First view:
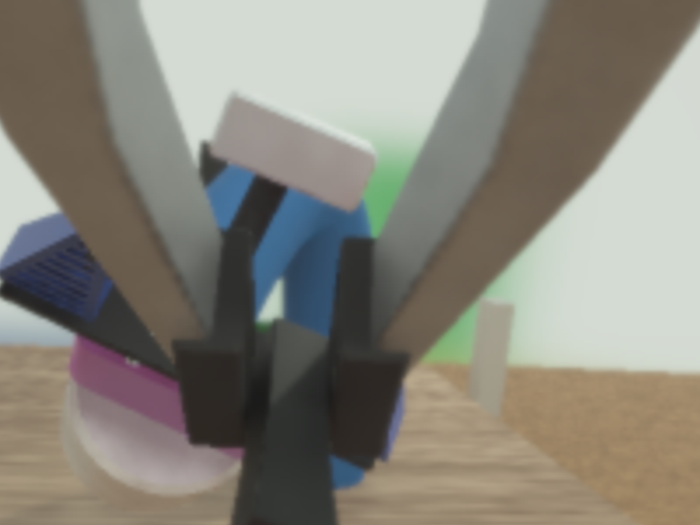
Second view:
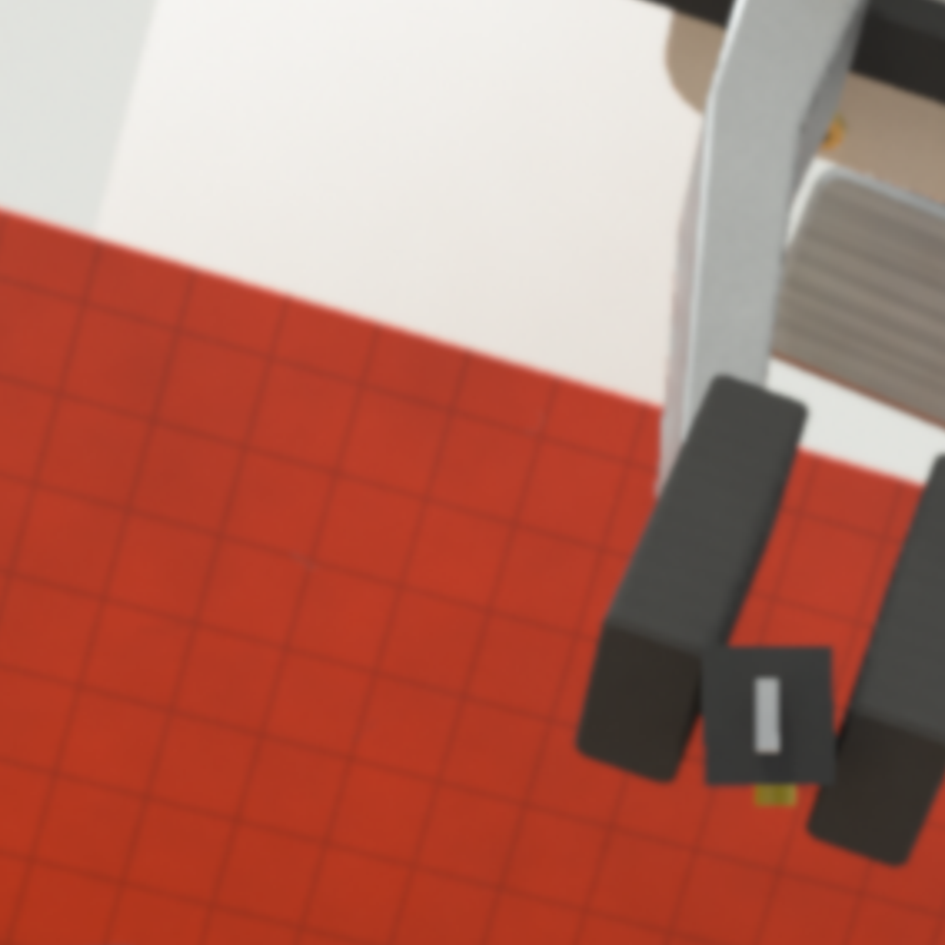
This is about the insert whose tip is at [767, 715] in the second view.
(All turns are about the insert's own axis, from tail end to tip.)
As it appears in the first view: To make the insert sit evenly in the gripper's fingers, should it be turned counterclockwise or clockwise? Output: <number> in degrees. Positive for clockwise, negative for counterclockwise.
-20.4

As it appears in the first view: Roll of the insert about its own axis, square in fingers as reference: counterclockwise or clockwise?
clockwise

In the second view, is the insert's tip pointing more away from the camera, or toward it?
toward

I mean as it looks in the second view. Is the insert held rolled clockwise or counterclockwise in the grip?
counterclockwise

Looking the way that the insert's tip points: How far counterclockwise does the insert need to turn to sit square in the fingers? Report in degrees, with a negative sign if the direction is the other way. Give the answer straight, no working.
20.4
